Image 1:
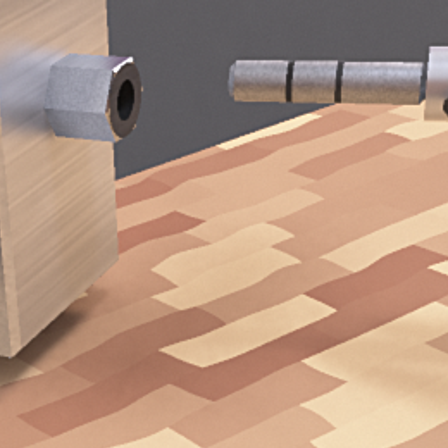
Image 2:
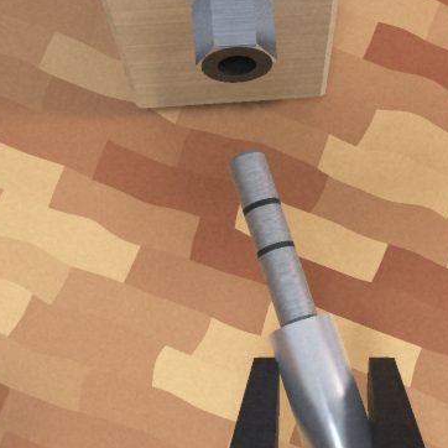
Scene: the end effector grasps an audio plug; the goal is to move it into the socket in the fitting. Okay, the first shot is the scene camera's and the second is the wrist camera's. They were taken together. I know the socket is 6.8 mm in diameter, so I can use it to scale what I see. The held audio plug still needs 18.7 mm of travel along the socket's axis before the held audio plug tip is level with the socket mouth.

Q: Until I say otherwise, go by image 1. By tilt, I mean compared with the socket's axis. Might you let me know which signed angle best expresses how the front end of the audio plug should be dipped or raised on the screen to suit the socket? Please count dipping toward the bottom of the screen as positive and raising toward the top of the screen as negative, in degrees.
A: -3°

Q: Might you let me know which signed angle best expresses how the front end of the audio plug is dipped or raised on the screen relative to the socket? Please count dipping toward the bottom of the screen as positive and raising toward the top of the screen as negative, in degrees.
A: +3°

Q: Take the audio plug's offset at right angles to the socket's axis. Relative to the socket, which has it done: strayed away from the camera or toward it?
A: toward

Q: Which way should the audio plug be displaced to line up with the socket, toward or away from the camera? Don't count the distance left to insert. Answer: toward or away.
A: away

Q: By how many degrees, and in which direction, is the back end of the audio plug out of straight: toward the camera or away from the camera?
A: 13°, away from the camera

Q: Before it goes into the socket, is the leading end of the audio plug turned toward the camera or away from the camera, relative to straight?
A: toward
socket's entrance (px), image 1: [125, 100]
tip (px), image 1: [230, 80]
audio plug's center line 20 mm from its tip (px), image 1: [359, 82]
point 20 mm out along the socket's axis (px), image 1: [238, 109]
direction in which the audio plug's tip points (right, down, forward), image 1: [-0.95, -0.09, 0.29]
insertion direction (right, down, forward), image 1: [-0.86, -0.19, 0.47]
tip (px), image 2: [244, 156]
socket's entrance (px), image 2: [236, 65]
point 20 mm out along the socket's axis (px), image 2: [245, 173]
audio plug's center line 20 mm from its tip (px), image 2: [281, 268]
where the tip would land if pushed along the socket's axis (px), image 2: [236, 51]
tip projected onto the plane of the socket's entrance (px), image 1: [124, 72]

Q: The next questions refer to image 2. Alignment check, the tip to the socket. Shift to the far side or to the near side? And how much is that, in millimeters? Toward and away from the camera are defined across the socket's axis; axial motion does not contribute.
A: far side, 4.6 mm

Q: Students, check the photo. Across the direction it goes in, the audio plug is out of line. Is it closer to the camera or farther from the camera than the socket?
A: Closer
